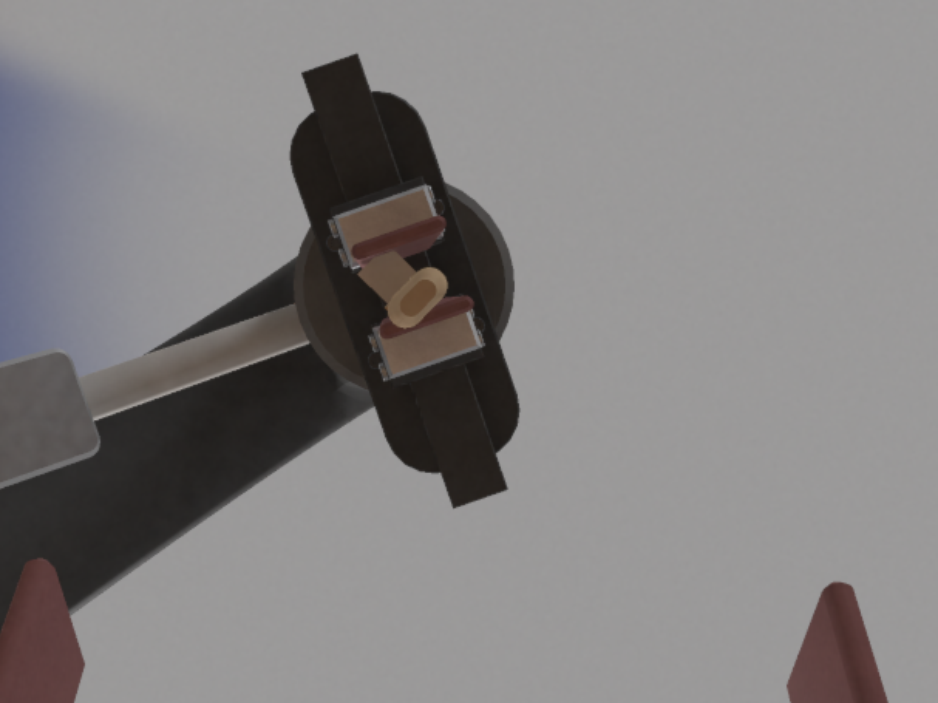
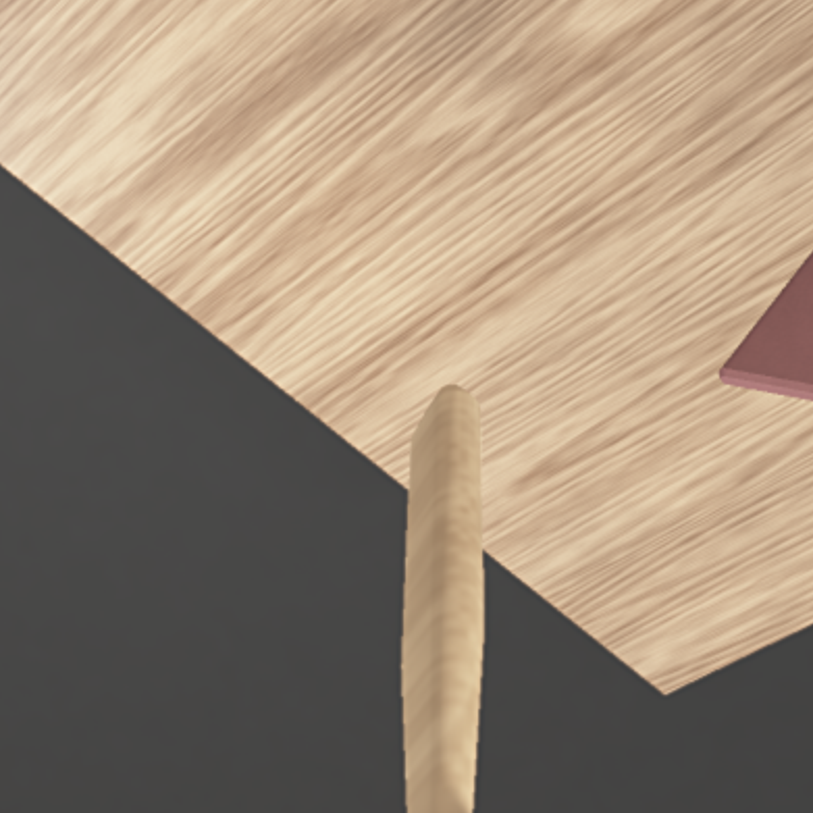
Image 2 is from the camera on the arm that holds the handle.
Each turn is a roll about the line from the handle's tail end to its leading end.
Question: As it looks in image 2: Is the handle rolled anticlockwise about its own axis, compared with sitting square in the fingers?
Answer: No
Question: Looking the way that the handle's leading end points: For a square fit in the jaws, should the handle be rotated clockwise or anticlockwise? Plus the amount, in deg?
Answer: Anticlockwise, 27°
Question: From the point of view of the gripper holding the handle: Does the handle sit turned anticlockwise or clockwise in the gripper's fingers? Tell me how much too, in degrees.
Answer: Clockwise, 27°
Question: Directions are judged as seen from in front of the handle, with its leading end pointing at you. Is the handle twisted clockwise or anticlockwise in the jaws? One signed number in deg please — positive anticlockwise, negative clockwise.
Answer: 27
